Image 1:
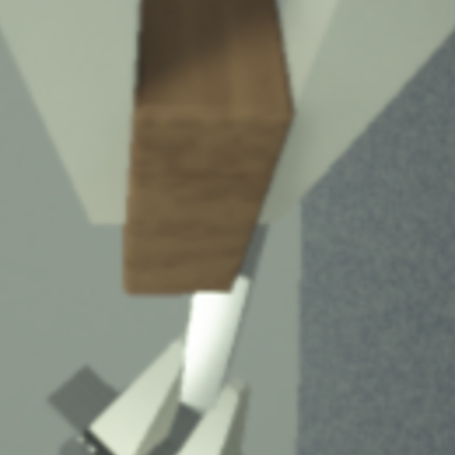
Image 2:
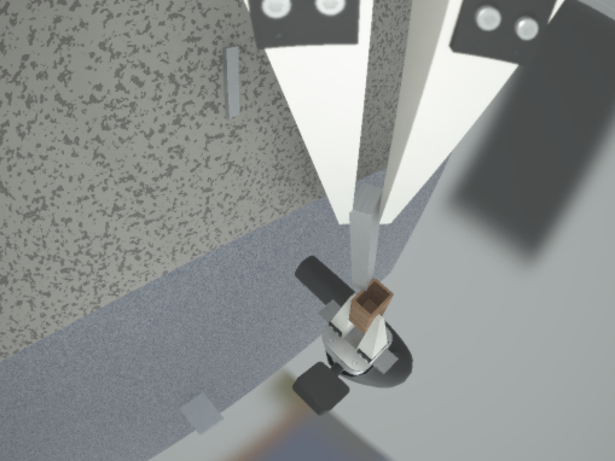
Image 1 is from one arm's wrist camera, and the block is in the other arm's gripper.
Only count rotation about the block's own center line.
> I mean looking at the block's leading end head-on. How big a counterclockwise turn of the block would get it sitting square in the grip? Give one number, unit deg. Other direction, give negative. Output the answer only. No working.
-24
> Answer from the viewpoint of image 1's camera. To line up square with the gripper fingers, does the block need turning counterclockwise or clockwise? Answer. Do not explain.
clockwise
